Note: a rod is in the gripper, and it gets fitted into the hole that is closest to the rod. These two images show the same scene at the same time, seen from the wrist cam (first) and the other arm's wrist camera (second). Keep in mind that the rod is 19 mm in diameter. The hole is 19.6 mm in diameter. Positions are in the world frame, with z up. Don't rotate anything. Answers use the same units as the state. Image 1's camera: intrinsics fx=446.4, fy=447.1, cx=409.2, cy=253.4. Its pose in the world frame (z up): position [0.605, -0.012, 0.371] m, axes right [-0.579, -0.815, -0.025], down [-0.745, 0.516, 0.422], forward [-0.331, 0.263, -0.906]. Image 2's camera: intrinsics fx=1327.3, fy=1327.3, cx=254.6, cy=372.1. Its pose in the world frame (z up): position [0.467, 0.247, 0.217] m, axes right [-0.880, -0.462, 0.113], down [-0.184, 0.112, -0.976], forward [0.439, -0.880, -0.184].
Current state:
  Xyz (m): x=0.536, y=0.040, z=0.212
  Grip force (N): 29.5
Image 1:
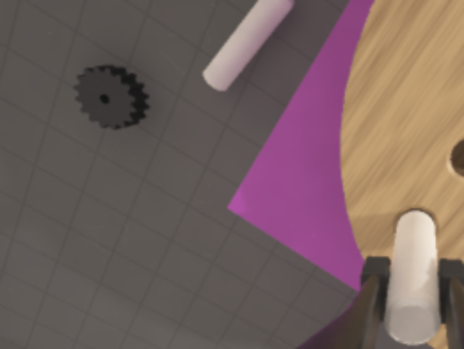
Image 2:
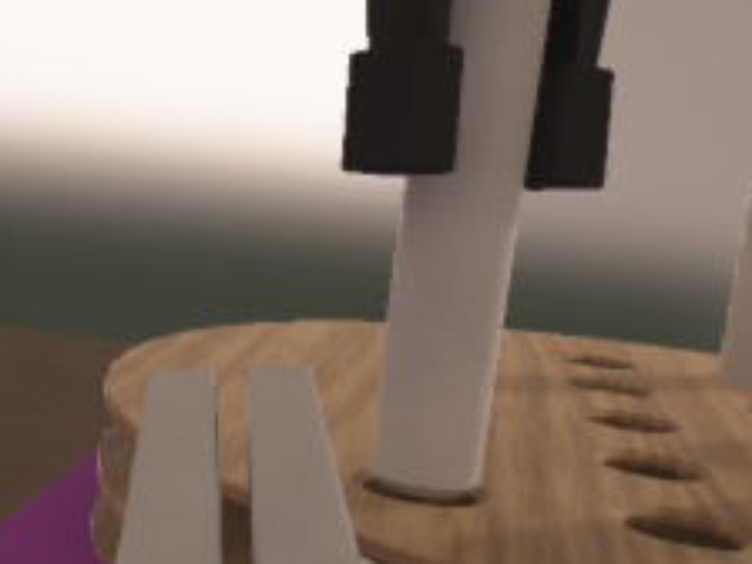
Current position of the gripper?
x=0.536, y=0.040, z=0.212

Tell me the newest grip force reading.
29.5 N
